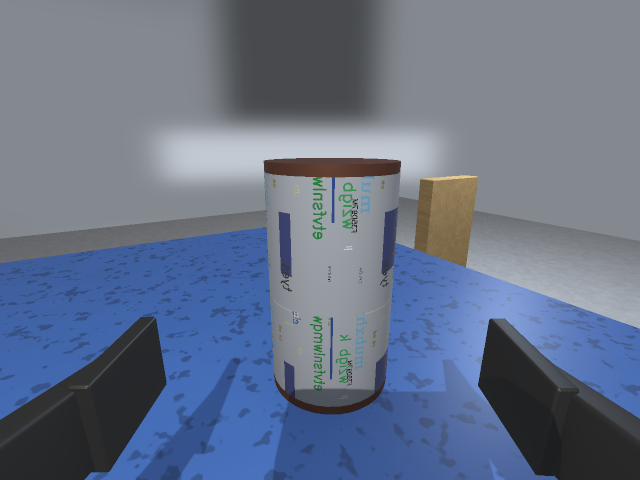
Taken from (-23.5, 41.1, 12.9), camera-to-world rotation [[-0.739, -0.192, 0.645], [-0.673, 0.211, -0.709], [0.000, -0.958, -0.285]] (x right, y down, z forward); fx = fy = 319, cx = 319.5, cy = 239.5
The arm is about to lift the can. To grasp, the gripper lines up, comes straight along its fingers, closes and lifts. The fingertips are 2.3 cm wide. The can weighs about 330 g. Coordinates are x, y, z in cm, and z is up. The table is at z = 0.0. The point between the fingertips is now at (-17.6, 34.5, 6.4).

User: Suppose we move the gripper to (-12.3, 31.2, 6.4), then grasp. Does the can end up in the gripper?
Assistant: No
